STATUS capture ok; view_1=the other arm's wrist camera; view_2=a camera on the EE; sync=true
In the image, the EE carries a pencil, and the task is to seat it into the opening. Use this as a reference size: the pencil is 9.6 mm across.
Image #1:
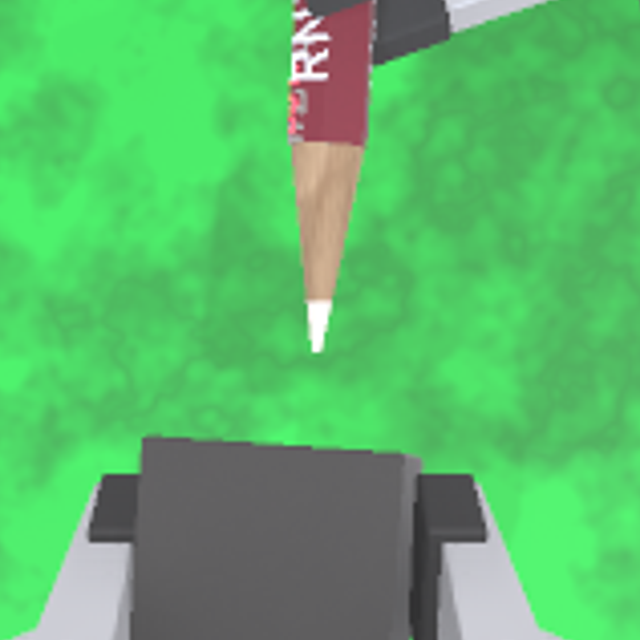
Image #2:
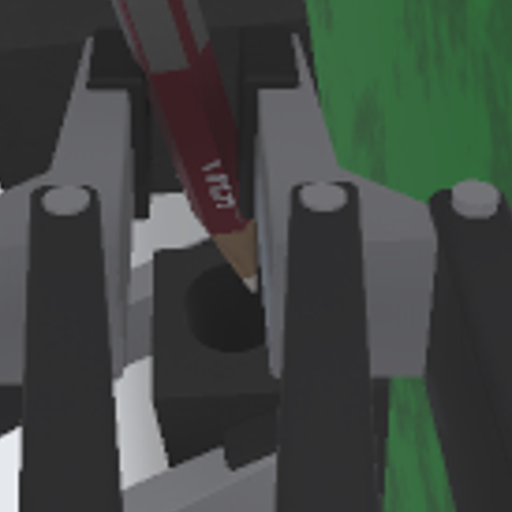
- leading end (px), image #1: (316, 352)
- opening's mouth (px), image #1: (275, 445)
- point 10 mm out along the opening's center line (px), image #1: (281, 355)
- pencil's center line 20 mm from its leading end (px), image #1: (326, 171)
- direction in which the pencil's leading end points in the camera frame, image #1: [-0.05, 0.98, 0.17]
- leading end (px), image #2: (253, 289)
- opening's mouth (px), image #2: (233, 306)
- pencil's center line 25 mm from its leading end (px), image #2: (222, 199)
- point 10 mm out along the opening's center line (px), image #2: (229, 274)
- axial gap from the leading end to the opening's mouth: 0.011 m
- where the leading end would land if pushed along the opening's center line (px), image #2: (257, 323)
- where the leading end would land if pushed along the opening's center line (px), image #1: (309, 447)

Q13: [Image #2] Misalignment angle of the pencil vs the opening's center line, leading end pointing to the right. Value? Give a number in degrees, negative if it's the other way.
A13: 7

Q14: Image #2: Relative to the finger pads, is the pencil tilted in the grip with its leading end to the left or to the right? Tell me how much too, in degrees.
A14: right, 11°

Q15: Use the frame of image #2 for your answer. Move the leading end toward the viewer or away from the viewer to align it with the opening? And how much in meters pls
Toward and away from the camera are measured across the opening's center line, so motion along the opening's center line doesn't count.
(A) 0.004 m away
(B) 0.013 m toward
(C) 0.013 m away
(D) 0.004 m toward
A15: A

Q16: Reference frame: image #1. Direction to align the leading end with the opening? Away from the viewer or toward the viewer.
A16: toward
